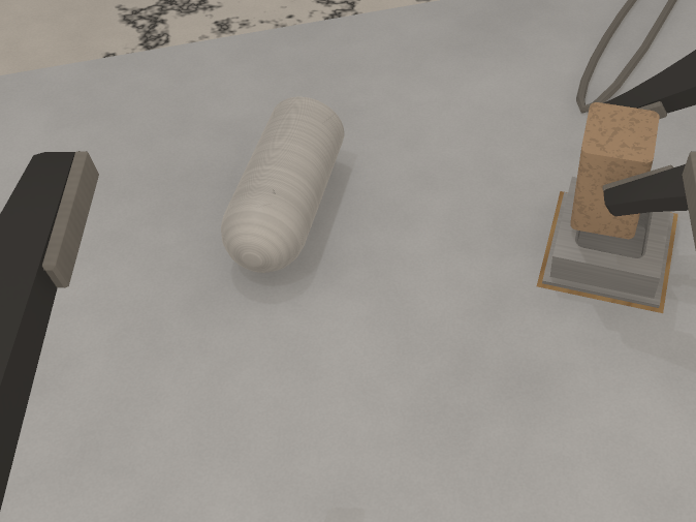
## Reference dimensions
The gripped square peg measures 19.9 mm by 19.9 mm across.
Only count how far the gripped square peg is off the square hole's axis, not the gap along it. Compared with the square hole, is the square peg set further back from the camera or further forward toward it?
Further back

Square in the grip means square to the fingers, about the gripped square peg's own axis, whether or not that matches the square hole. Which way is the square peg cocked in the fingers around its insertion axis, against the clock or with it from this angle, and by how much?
With the clock, 13°

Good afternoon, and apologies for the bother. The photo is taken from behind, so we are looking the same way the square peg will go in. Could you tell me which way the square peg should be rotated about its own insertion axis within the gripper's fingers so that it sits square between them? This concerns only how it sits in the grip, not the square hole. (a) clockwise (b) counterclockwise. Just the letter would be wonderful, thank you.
b

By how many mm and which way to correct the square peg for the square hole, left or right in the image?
3.5 mm right

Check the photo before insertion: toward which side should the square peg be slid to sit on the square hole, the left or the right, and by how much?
The right, 3.5 mm

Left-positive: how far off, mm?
3.5 mm
